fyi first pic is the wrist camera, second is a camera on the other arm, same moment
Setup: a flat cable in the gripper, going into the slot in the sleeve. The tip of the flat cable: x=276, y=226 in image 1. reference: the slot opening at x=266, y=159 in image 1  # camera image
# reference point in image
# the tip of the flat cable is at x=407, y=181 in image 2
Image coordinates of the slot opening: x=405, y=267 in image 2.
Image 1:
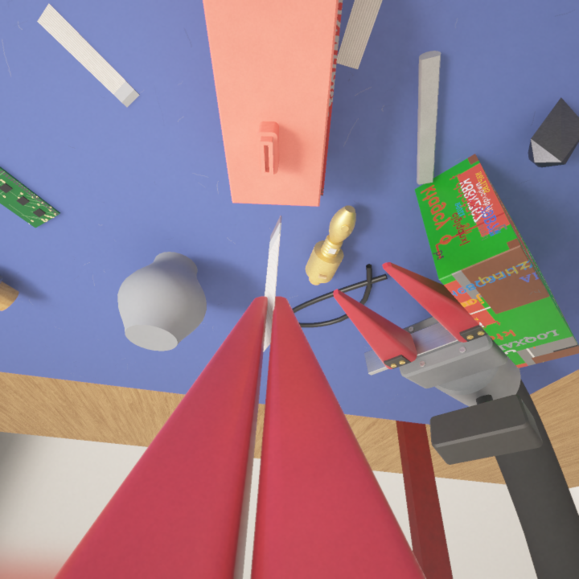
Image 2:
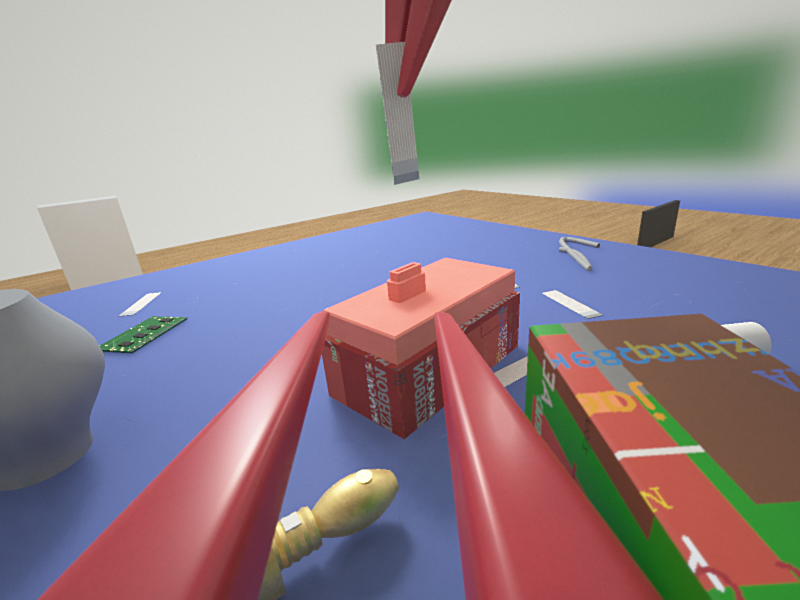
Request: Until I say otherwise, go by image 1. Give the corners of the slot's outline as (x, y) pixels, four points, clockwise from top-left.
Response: x=264, y=145, x=268, y=145, x=269, y=172, x=265, y=172
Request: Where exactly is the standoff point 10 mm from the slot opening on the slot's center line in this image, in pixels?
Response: x=264, y=171
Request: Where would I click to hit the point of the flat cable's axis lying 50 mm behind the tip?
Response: x=266, y=331
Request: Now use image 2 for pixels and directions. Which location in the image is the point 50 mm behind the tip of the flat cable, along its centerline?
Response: x=392, y=61
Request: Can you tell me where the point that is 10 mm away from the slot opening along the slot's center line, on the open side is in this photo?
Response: x=404, y=249
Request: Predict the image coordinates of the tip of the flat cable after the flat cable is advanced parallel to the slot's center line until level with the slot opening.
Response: x=413, y=271
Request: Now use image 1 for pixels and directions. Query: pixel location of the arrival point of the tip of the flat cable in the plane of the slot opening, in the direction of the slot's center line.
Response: x=283, y=165
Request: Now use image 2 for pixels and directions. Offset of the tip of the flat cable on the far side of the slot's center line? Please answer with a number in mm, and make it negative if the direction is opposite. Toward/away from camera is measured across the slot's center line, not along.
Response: -7.8
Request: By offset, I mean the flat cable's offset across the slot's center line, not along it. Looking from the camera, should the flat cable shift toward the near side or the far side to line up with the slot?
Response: Far side
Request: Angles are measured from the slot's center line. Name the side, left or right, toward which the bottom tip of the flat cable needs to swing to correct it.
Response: left
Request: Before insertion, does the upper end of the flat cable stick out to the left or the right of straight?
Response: left
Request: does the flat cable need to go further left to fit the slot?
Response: yes
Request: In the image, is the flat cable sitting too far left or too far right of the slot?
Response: Right
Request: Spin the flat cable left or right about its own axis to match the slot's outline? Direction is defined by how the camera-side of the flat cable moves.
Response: right
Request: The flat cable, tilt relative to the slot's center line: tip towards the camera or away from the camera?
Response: away
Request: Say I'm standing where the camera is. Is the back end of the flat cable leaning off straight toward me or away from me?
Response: Toward
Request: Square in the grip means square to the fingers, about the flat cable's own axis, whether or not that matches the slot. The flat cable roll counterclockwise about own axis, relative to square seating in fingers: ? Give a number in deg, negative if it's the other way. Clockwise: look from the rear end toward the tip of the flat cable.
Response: -21
